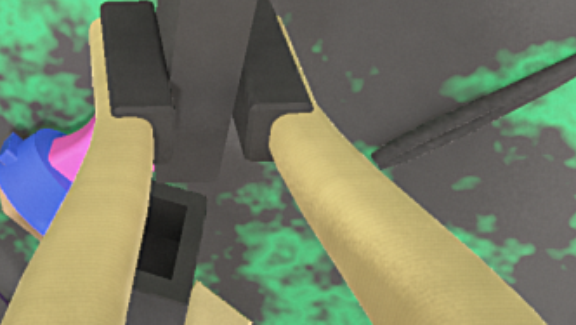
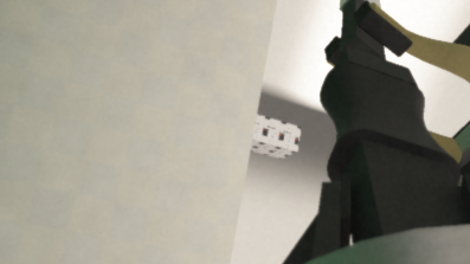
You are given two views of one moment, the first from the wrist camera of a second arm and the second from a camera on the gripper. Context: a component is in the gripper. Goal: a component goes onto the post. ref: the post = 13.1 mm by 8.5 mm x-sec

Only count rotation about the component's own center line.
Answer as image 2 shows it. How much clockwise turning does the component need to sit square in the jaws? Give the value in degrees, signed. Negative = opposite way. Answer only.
-21
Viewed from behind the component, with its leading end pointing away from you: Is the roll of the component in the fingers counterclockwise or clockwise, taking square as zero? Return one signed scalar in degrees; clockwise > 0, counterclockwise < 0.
21
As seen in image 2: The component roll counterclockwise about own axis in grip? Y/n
no
